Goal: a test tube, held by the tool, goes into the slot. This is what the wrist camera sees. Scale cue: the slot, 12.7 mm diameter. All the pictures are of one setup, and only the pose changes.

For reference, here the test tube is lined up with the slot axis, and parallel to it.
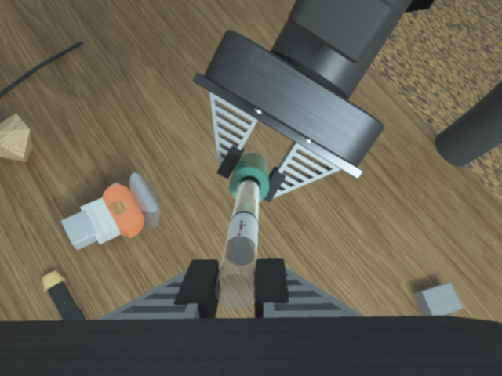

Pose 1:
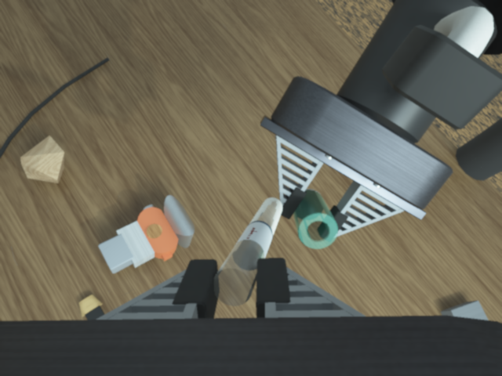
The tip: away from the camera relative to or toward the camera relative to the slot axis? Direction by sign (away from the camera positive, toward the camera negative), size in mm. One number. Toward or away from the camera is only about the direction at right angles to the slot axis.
-22
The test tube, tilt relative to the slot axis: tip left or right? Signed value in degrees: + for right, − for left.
7
